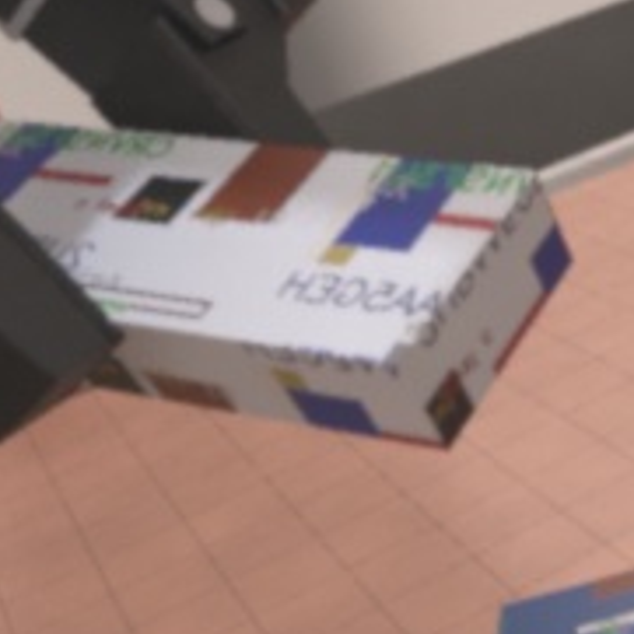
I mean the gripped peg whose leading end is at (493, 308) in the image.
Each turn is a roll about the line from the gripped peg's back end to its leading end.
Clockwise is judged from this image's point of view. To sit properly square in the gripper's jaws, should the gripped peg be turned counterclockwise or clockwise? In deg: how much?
clockwise, 16°
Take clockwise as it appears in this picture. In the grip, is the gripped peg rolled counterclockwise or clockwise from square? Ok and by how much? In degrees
counterclockwise, 16°
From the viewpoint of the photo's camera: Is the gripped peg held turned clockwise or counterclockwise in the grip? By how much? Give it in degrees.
counterclockwise, 16°
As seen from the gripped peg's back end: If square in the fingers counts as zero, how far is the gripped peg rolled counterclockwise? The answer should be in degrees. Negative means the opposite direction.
-16
